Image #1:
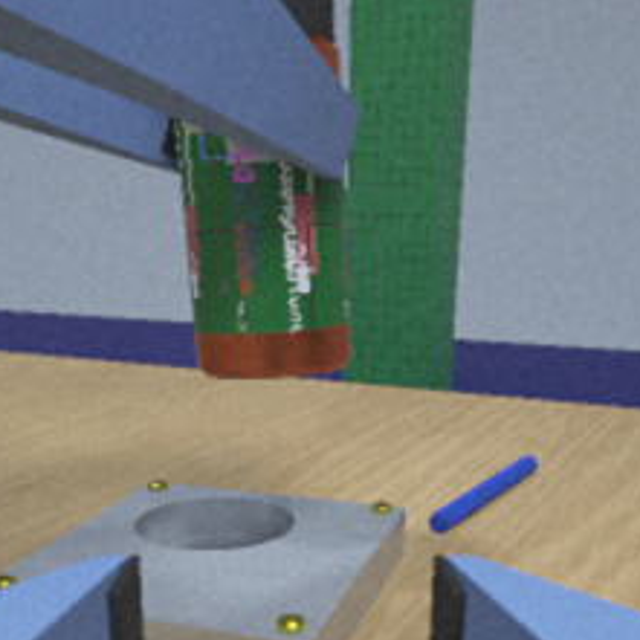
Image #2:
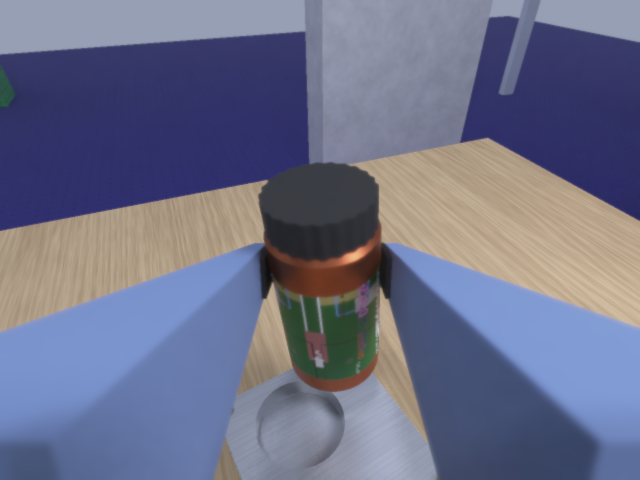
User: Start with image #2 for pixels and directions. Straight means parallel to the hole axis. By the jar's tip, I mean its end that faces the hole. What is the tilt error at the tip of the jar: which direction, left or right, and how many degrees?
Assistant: Right, 4°
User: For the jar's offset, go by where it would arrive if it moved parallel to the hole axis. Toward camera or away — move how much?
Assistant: 7.6 mm toward the camera.
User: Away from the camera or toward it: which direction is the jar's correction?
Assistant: Toward the camera.
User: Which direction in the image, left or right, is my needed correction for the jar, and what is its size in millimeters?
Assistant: Left, 16.4 mm
